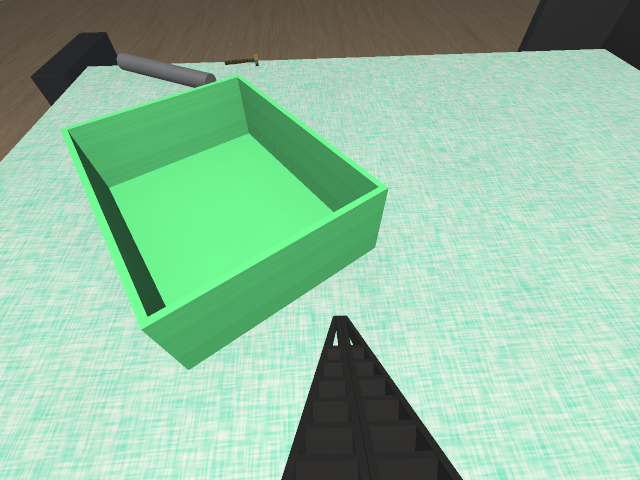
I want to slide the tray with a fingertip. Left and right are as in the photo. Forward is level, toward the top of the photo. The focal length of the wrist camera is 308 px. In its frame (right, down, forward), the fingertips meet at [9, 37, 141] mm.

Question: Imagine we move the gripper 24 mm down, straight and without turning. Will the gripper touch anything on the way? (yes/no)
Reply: no
